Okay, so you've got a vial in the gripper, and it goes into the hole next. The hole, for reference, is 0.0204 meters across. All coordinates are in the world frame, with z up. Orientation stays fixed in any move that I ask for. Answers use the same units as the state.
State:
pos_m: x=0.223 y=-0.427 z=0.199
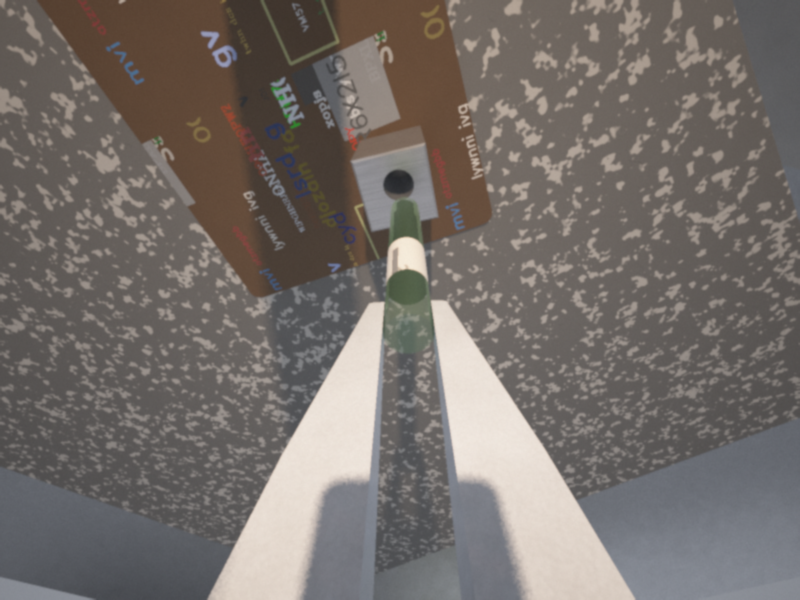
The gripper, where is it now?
x=0.223 y=-0.427 z=0.199
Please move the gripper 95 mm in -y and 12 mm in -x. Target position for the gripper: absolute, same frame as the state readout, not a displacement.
x=0.211 y=-0.522 z=0.199
